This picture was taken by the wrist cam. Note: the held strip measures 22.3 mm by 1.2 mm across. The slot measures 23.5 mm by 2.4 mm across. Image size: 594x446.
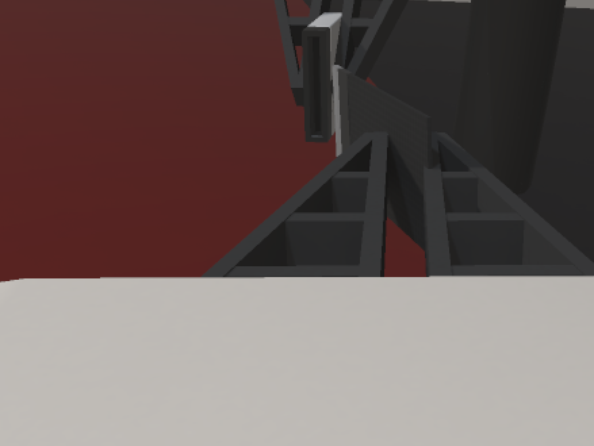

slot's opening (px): [315, 87]
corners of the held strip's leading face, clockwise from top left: [332, 65], [337, 64], [342, 171], [337, 171]
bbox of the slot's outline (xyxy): [308, 37, 321, 135]
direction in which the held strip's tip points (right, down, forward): [-0.37, -0.23, 0.90]
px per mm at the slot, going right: 4.2
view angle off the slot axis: 19°

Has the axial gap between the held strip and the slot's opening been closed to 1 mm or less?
no
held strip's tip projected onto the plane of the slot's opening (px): [359, 87]
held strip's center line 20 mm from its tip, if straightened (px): [317, 148]

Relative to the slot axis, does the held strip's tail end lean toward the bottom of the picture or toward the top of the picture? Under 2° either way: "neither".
up

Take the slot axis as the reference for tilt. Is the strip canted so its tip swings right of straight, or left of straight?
Left

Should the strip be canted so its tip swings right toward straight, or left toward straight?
Right

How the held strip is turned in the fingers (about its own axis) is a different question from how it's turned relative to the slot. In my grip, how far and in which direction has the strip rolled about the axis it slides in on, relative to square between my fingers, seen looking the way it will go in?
2° counterclockwise

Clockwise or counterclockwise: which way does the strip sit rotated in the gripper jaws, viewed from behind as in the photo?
Counterclockwise
